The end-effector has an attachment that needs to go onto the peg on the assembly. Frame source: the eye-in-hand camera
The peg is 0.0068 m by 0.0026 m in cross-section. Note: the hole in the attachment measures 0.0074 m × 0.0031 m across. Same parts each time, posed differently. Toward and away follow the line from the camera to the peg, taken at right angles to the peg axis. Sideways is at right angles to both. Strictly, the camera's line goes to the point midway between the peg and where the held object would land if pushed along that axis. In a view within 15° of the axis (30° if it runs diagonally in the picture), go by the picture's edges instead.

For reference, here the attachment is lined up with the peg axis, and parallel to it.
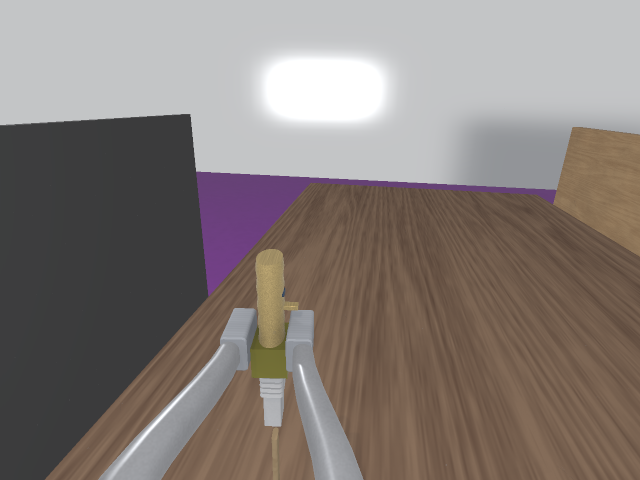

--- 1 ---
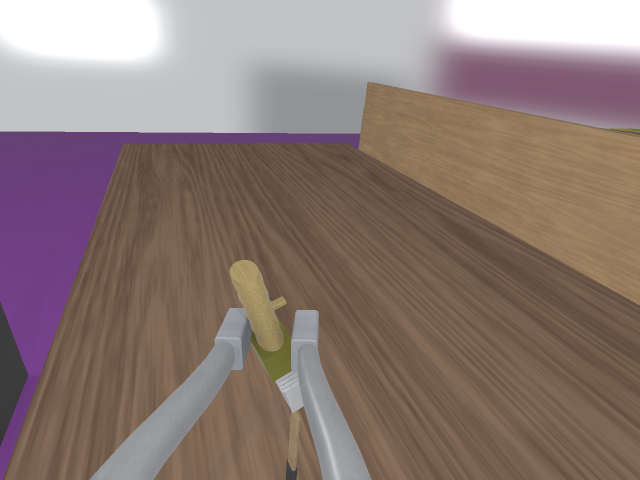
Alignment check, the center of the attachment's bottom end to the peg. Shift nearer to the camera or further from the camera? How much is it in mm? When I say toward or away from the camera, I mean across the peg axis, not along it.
further, 1 mm
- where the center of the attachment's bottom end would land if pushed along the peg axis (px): [293, 417]
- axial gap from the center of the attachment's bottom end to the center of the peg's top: 12 mm

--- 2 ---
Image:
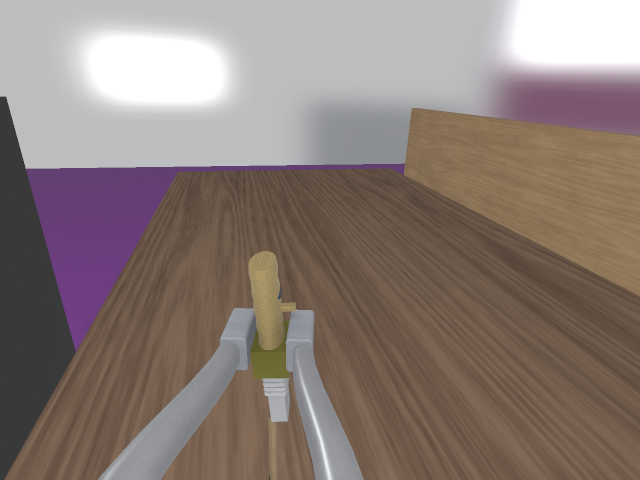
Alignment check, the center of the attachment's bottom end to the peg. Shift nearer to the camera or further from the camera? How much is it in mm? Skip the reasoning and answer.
nearer, 2 mm
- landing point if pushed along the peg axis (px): [281, 417]
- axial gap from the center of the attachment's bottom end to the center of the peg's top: 4 mm

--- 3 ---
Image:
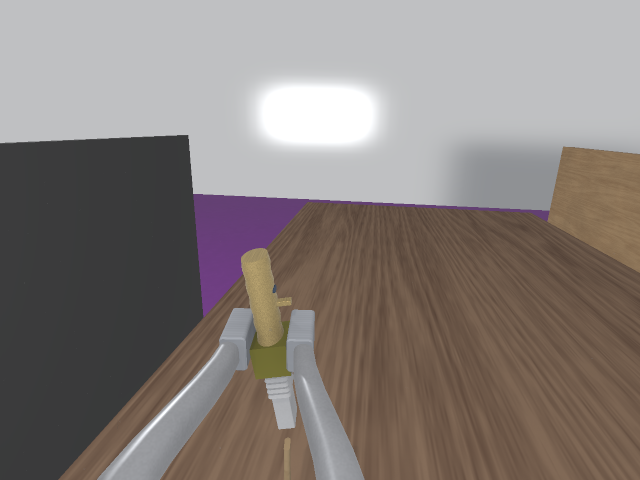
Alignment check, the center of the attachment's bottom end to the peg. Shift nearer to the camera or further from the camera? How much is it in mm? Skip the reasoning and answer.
nearer, 4 mm
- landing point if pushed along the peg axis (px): [288, 436]
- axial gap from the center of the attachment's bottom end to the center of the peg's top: 10 mm

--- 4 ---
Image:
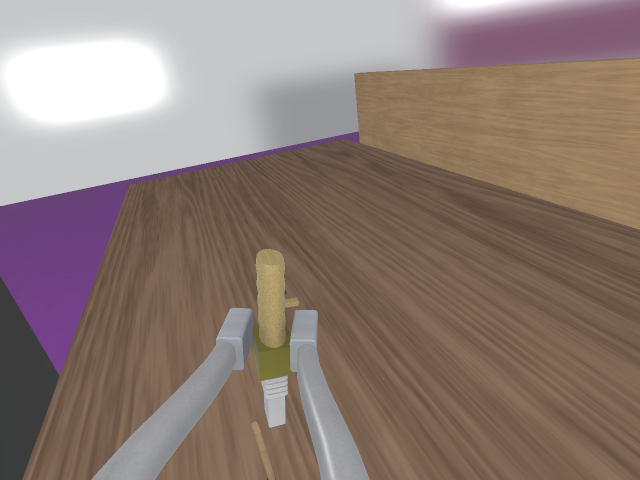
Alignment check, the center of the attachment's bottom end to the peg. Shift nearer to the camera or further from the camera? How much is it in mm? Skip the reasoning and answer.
nearer, 1 mm
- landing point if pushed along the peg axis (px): [275, 417]
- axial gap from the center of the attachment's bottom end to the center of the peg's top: 1 mm

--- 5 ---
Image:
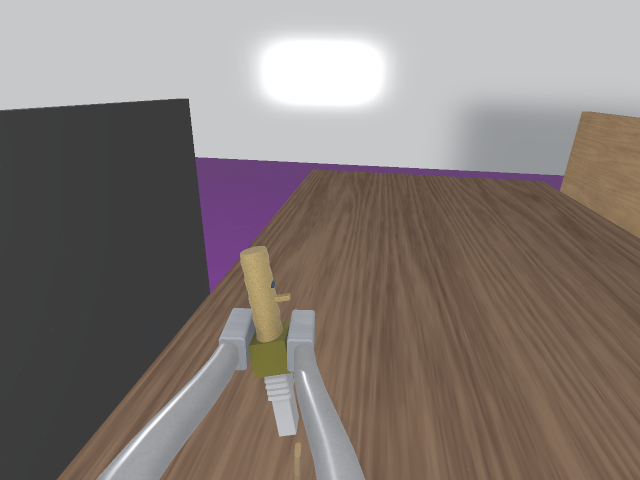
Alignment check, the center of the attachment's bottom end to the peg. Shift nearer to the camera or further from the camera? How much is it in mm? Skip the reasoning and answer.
nearer, 4 mm
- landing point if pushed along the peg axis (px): [289, 441]
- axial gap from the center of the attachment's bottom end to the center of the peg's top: 9 mm
